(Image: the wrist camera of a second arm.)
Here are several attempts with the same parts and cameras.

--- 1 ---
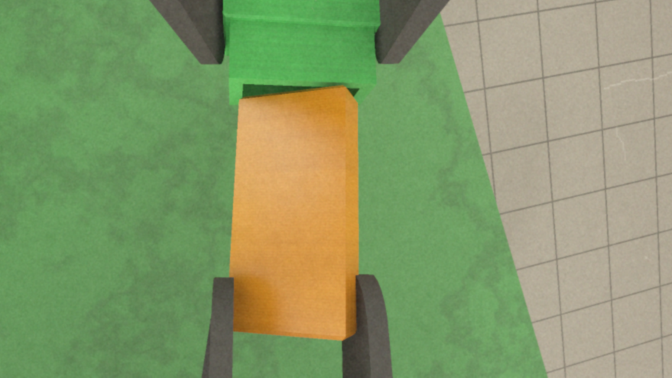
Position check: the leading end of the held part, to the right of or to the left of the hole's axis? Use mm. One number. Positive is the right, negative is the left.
-0.1

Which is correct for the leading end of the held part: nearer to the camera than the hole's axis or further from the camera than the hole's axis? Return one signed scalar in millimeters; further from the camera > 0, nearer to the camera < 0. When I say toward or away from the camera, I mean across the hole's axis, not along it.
0.1

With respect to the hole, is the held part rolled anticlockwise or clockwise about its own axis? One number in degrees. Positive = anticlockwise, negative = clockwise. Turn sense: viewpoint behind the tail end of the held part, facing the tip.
29

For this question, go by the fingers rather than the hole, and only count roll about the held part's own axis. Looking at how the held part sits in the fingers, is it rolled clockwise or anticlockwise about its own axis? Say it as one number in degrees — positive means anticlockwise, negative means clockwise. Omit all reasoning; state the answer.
29

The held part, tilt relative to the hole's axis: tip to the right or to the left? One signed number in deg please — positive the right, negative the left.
2

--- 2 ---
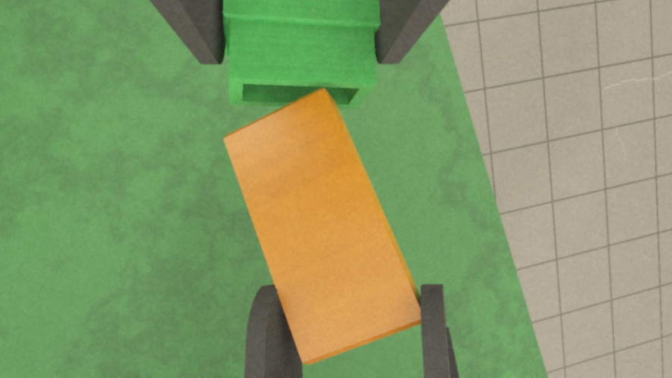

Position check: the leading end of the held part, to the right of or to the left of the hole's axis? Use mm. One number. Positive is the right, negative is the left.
-4.7

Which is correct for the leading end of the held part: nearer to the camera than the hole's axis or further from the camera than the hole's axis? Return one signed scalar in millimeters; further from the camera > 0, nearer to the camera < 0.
0.7

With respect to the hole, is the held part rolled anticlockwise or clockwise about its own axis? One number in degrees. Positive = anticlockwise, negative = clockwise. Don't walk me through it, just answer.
26

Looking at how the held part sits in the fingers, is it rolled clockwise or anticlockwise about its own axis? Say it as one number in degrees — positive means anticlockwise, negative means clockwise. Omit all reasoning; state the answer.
0

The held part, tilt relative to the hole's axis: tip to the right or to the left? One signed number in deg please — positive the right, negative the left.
-20

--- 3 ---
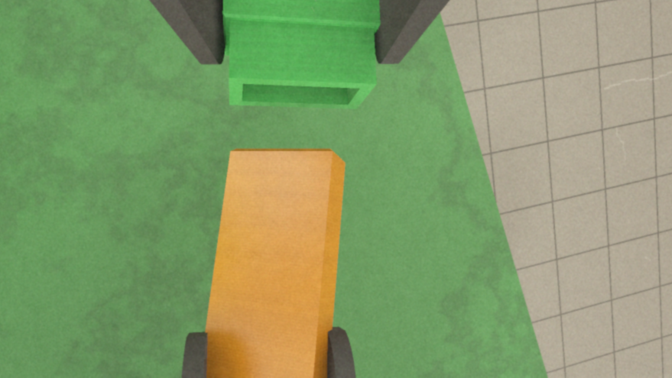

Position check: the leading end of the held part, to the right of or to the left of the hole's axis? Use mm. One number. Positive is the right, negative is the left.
-2.7

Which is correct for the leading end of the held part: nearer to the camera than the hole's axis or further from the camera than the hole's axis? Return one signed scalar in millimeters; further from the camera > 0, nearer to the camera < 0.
6.0

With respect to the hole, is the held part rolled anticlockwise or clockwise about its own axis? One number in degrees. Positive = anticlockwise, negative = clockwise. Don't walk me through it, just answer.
29

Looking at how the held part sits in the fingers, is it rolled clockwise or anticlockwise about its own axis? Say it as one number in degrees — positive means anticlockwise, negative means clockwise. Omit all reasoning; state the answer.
29

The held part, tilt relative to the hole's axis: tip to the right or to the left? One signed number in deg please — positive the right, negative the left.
7

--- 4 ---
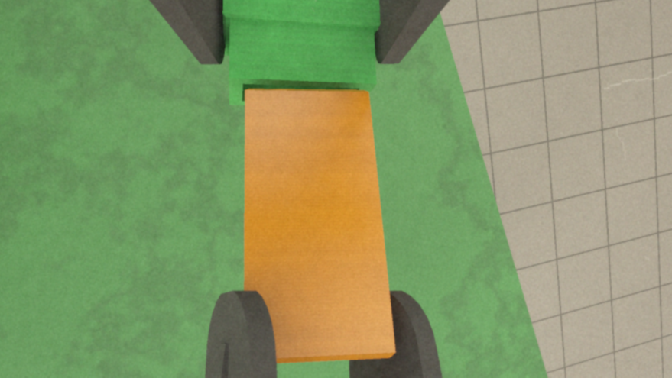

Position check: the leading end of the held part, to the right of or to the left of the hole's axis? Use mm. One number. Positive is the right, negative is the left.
1.4

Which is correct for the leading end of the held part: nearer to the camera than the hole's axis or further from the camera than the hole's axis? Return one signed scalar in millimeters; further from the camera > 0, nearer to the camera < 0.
-7.1

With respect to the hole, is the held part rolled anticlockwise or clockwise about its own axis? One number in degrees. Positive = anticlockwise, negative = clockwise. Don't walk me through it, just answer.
3

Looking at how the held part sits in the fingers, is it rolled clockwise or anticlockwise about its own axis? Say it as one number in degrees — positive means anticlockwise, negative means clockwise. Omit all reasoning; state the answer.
21

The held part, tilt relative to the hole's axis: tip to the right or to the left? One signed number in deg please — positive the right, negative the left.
-1

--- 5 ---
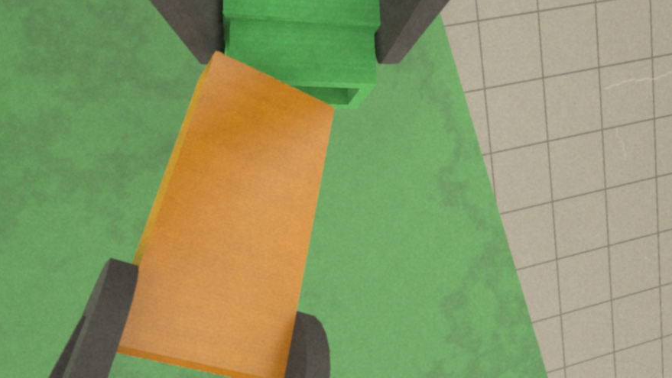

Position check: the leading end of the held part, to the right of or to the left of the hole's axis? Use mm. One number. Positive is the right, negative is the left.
-6.7

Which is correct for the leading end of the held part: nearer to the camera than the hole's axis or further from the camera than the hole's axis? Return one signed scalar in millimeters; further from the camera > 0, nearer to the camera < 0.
-14.3

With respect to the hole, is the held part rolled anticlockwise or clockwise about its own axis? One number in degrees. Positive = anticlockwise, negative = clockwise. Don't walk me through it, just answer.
-19

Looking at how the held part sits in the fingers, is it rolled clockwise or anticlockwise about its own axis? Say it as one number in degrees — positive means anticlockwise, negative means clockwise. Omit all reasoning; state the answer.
0

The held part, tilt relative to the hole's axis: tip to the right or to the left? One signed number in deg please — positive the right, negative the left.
12

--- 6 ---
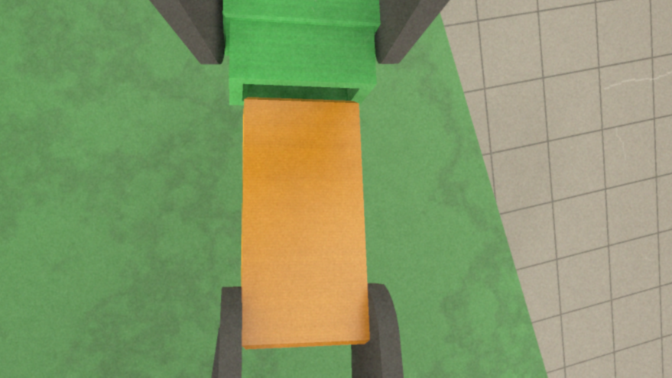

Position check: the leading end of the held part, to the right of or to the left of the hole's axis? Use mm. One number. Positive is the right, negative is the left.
0.0

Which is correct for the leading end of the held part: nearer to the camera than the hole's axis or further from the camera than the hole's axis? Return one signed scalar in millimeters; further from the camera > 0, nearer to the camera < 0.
0.0

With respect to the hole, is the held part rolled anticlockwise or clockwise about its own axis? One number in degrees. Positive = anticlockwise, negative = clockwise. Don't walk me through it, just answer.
0

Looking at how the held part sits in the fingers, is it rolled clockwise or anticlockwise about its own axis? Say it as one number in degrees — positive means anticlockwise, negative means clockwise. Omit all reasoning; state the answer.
0

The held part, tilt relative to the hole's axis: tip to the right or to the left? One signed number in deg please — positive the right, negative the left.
0
